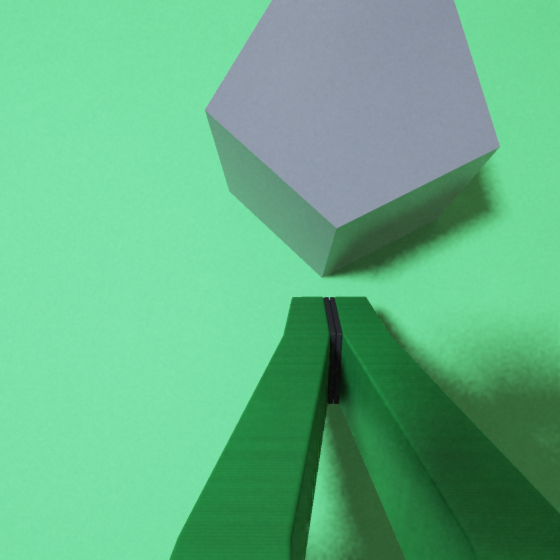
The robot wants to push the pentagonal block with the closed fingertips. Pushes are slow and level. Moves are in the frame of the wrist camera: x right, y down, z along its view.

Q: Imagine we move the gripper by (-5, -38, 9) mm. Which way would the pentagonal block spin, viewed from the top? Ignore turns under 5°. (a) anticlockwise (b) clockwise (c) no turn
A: b
